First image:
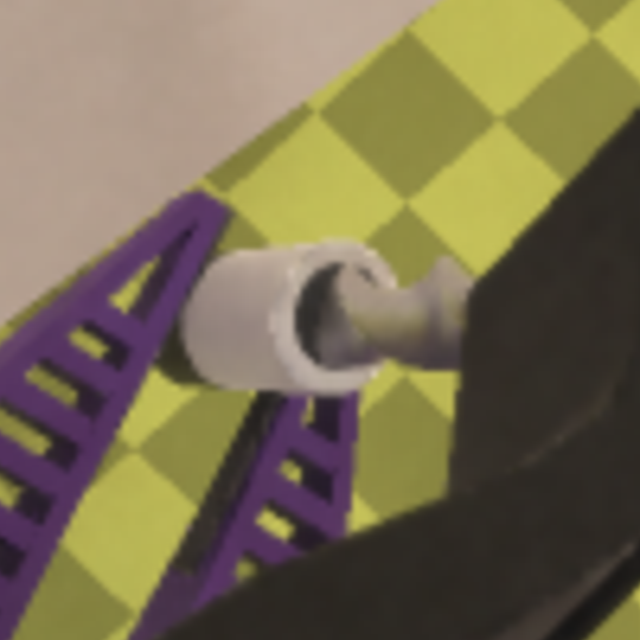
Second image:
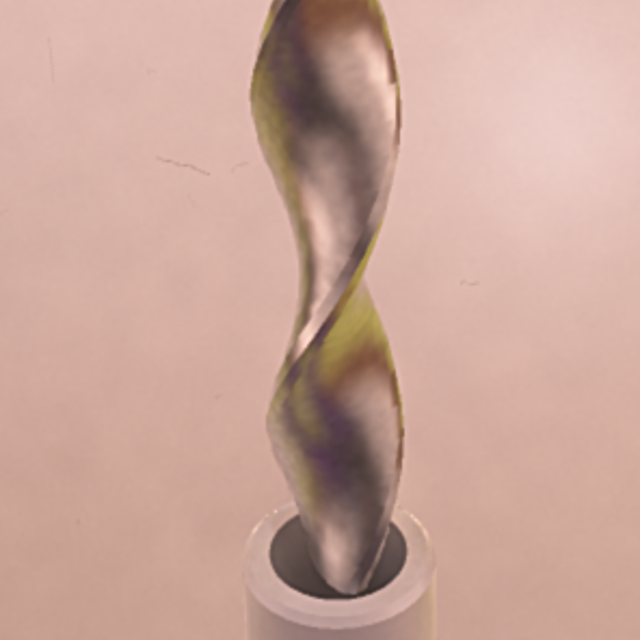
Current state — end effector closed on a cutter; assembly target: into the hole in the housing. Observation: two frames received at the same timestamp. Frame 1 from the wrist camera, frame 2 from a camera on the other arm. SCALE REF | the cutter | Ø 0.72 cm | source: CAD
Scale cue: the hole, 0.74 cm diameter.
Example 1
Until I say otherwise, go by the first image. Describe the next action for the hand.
It's lined up and straight, so push it straight in.
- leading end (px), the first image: (340, 315)
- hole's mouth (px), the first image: (340, 315)
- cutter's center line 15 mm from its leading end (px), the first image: (418, 313)
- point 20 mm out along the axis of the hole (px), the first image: (446, 312)
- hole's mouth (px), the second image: (338, 550)
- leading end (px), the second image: (338, 547)
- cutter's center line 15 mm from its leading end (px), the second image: (331, 302)
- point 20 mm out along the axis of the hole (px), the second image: (328, 215)
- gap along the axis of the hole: 0.2 mm
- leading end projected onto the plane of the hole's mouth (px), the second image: (338, 550)
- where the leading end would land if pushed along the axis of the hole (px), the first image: (340, 315)
